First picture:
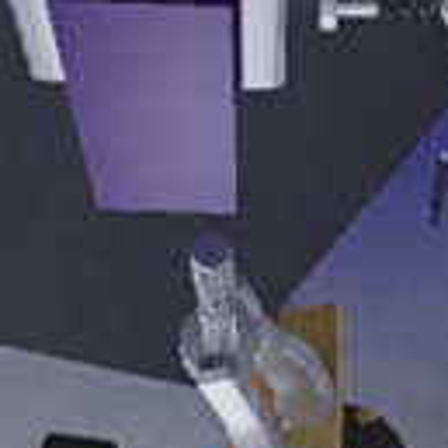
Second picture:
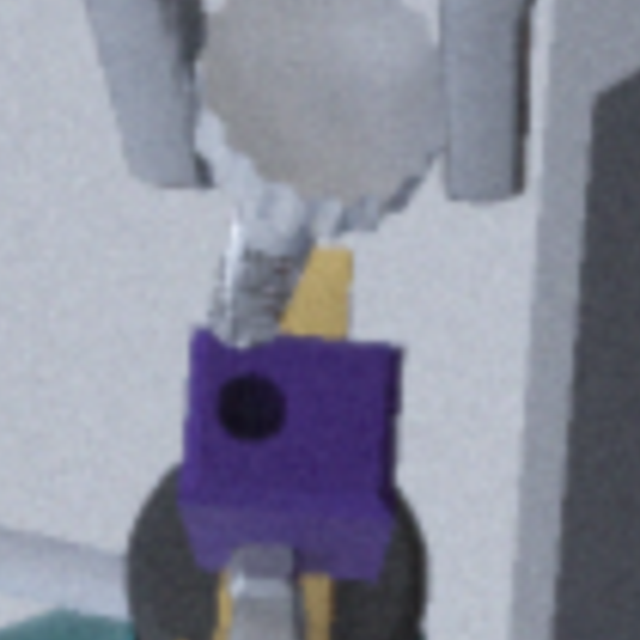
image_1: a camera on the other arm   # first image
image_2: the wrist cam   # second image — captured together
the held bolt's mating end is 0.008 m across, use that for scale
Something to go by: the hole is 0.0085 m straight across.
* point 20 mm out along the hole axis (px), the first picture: (185, 252)
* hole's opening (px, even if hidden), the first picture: (177, 180)
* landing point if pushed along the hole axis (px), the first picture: (205, 184)

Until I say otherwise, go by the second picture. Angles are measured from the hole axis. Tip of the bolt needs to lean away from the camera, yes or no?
No

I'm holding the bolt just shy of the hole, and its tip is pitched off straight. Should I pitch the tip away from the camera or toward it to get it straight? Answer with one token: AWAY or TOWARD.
TOWARD
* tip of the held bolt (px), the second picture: (244, 313)
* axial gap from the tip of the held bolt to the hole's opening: 18.3 mm
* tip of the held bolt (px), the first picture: (210, 250)

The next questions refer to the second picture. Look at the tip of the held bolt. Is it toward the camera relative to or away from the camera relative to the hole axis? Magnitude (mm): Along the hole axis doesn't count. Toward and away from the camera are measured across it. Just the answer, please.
away, 4.7 mm

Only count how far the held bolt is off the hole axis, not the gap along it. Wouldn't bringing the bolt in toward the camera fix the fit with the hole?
Yes
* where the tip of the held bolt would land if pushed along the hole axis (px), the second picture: (249, 368)
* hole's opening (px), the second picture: (251, 407)
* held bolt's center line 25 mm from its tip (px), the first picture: (217, 305)

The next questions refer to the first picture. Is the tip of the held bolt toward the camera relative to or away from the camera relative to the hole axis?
toward

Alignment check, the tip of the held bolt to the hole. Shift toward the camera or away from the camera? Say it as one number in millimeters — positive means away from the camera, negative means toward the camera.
1.3
